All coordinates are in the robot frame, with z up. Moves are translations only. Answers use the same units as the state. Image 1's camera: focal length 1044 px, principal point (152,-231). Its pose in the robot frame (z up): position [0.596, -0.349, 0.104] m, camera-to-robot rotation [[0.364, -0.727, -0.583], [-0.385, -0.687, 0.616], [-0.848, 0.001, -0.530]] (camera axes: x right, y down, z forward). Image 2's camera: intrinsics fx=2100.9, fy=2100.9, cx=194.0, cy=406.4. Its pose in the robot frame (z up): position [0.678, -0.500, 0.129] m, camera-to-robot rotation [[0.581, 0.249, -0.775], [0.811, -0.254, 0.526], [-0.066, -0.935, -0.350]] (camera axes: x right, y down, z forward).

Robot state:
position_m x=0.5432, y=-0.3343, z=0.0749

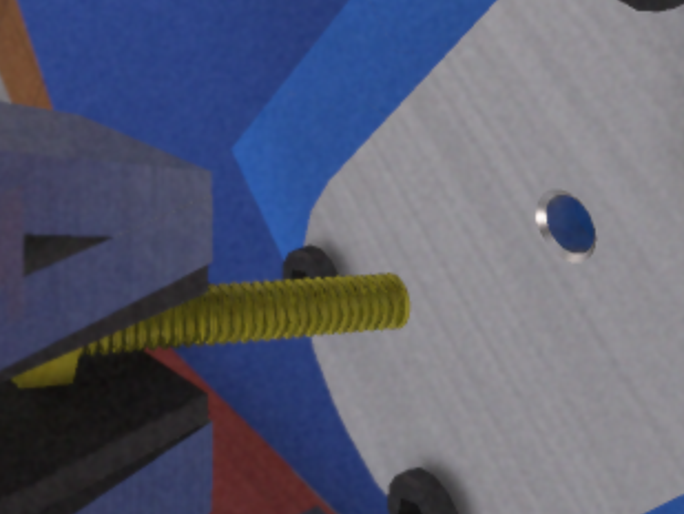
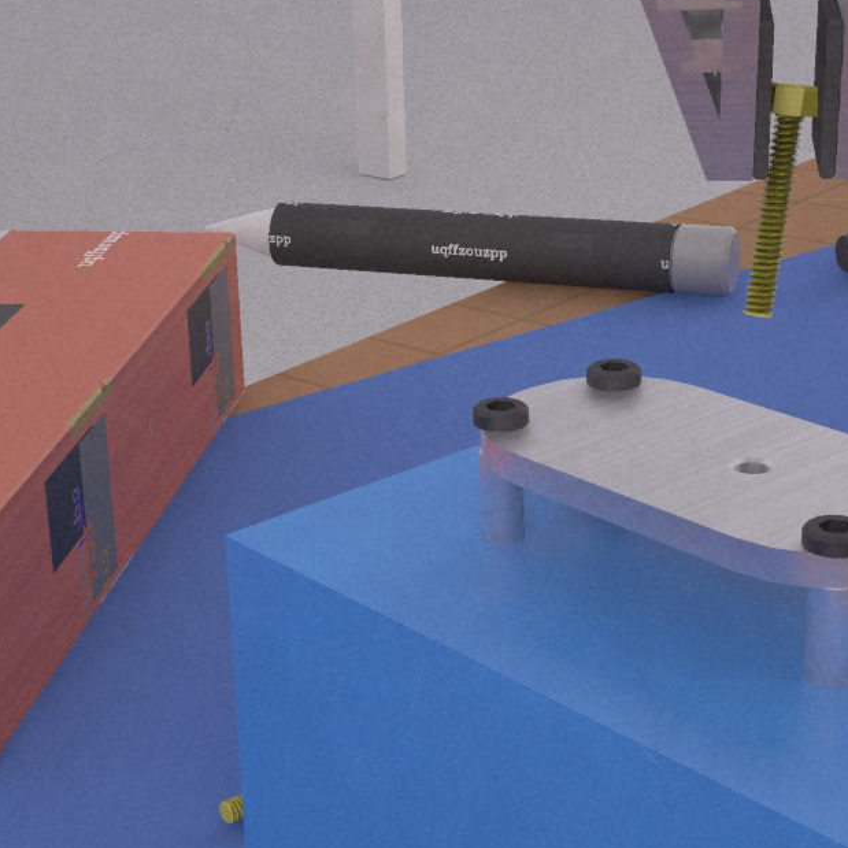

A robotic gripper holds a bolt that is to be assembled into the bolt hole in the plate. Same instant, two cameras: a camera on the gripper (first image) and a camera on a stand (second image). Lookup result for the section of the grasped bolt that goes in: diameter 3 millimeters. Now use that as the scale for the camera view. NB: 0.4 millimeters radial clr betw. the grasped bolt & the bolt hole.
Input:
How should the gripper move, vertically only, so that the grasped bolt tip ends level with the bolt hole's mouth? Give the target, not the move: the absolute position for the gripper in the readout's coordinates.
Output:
x=0.5432, y=-0.3343, z=0.0579
